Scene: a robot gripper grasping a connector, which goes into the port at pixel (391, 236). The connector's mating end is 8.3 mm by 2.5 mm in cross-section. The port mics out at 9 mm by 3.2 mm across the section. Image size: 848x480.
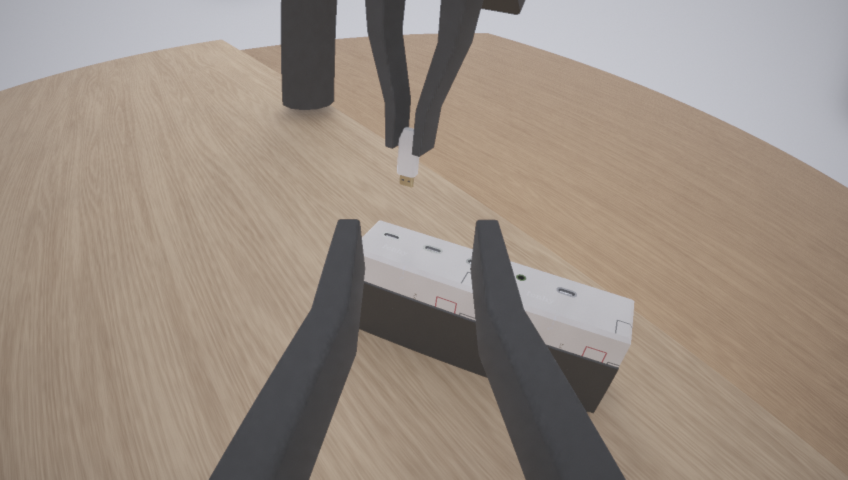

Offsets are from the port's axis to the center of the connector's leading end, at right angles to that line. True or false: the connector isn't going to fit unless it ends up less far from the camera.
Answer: True

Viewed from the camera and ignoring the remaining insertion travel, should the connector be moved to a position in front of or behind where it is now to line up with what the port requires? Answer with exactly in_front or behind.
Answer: in_front

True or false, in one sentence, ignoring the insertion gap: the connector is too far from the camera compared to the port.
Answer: True, it is too far from the camera.

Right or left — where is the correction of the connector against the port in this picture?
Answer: Left
